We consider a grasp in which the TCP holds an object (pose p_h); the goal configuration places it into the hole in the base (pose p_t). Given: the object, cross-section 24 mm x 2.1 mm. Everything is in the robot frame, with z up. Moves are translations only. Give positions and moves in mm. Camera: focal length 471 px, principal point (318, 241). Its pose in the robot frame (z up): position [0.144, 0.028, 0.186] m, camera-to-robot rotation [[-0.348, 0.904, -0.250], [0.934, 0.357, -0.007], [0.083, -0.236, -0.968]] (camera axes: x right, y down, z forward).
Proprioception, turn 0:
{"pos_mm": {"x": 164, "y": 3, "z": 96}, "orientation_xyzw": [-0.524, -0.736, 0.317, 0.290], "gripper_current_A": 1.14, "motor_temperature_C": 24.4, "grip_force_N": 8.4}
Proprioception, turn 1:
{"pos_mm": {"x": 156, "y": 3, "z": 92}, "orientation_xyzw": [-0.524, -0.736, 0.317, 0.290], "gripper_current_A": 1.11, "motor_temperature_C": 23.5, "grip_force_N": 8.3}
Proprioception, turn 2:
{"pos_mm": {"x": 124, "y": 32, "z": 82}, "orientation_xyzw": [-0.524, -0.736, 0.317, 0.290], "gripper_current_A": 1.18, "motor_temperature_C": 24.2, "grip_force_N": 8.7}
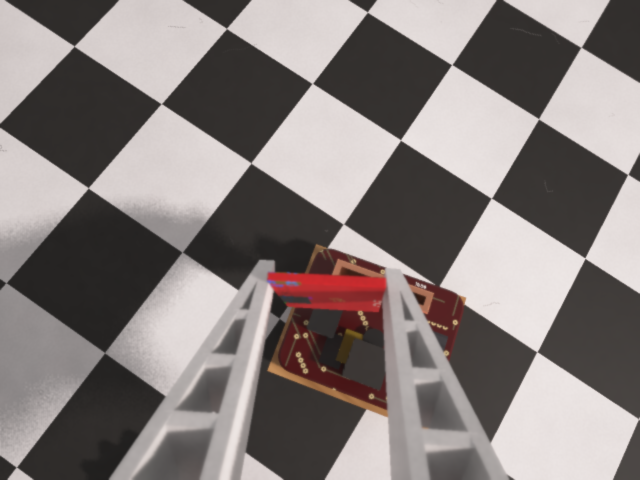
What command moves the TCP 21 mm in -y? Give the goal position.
{"x": 124, "y": 11, "z": 82}

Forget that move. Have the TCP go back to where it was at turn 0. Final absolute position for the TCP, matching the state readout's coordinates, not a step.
{"x": 164, "y": 3, "z": 96}
